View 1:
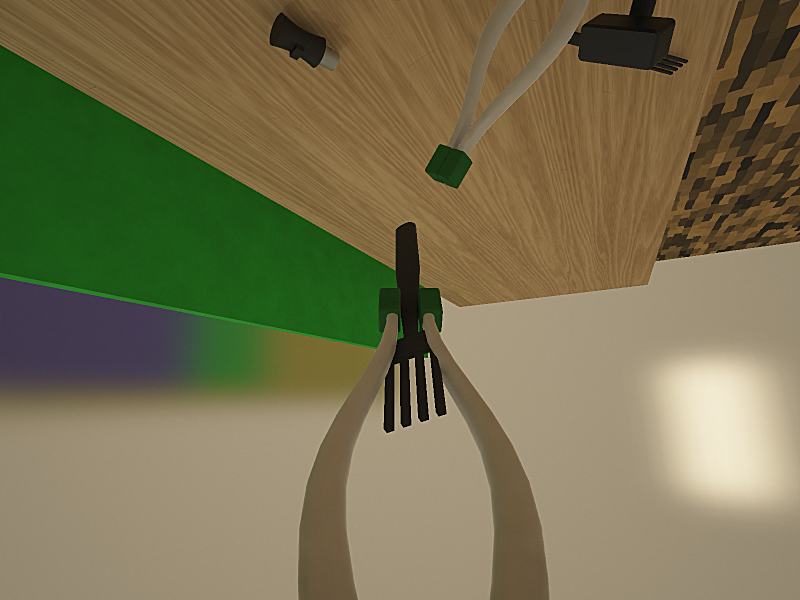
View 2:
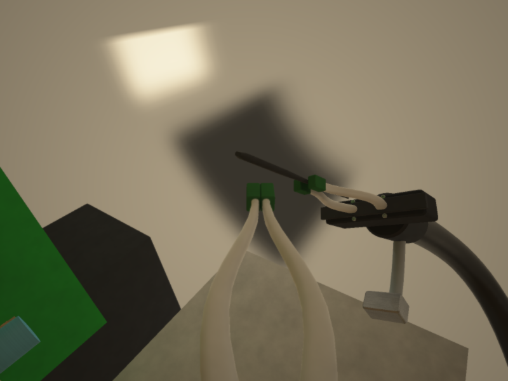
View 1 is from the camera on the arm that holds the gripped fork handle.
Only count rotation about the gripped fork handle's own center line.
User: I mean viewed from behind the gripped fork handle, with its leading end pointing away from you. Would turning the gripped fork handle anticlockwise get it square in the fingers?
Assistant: no

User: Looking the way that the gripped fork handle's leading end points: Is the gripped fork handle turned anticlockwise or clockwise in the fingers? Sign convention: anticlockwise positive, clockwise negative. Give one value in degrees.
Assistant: 26

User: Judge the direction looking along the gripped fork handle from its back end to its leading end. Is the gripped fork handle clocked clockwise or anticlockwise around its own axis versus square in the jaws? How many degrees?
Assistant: anticlockwise, 26°

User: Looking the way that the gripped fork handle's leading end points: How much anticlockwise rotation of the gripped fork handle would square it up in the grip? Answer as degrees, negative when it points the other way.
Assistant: -26
